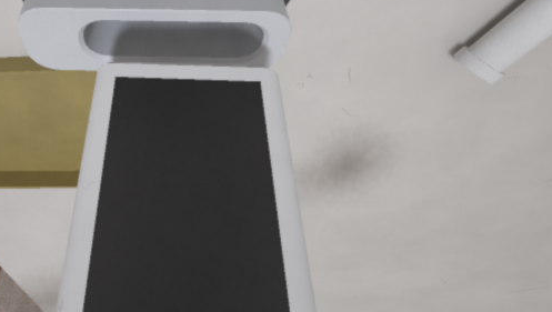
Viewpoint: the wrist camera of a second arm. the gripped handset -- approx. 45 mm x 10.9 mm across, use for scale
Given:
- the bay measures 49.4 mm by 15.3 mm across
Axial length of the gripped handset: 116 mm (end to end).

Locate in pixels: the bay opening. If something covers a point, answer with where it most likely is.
(173, 43)

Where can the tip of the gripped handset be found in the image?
(186, 73)

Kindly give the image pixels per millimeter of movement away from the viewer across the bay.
2.3

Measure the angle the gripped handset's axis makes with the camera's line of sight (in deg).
58°

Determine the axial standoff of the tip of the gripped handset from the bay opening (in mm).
11 mm

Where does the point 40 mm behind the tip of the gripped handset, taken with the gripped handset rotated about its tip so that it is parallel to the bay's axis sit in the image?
(195, 248)

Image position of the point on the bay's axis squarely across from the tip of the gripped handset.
(174, 75)

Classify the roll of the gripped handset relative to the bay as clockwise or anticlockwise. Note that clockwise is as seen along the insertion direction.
anticlockwise

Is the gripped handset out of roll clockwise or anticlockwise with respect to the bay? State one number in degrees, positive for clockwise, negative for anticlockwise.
-2

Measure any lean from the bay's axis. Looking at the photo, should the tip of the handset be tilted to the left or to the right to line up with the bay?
To the left.

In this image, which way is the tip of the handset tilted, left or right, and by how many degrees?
Right, 3 degrees

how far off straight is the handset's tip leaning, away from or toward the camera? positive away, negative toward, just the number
-3°
